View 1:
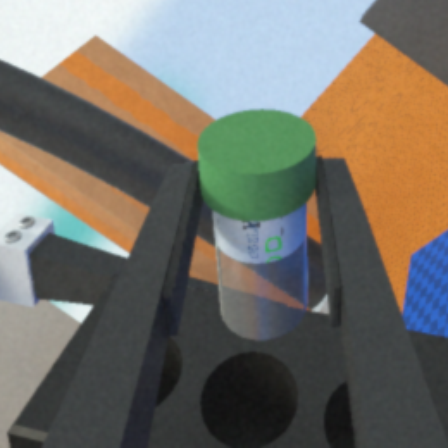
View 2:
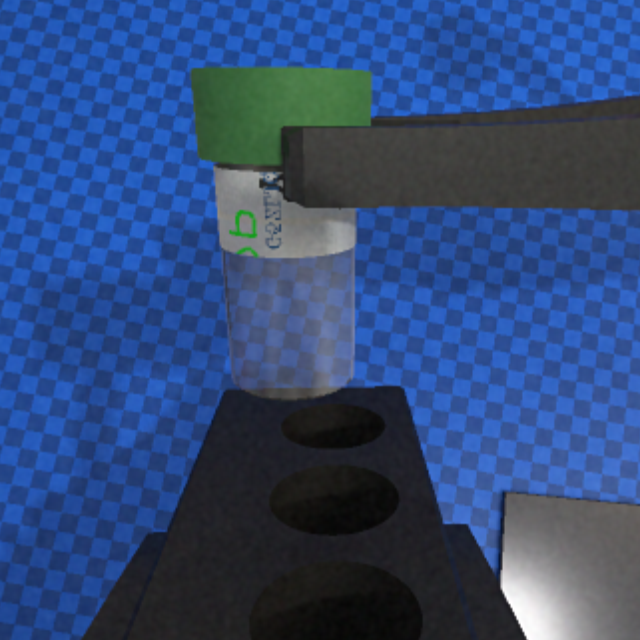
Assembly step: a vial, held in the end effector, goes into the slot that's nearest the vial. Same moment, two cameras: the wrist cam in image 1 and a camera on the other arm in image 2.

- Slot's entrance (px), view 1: (249, 396)
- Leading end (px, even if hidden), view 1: (264, 304)
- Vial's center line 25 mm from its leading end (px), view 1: (261, 232)
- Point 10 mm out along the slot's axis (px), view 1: (250, 371)
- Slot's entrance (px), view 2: (334, 496)
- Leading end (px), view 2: (293, 376)
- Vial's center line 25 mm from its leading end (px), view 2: (288, 250)
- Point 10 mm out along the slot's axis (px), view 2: (333, 455)
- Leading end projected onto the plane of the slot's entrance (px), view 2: (298, 493)
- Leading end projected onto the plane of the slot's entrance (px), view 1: (262, 372)

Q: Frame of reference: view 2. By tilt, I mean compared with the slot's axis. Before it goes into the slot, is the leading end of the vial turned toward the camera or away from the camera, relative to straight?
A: away

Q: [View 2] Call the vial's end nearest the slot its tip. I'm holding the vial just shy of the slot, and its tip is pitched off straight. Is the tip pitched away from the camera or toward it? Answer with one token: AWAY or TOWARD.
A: AWAY

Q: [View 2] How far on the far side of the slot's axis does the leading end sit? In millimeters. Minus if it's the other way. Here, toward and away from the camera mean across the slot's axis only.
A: 2.0

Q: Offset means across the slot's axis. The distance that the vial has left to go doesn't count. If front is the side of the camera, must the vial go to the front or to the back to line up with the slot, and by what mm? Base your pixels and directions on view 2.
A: To the front, 2.0 mm.
